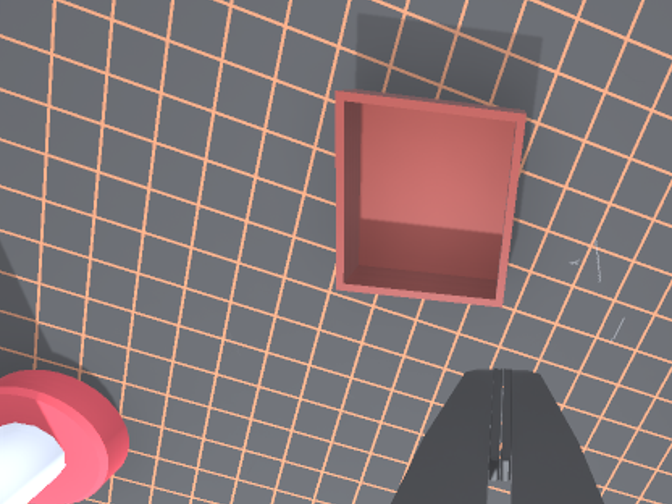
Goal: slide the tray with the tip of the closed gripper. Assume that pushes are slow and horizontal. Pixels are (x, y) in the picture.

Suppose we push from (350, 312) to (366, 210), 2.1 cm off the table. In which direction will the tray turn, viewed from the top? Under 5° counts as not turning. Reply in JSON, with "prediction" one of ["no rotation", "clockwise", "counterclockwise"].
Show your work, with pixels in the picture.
In the picture, it goes mostly up.
The center of mass is at (431, 198). Projected to the push's height, it's at (427, 203).
The push's line passes left of the center of mass.
Pushing up, left of the center of mass, turns it clockwise.
Answer: {"prediction": "clockwise"}
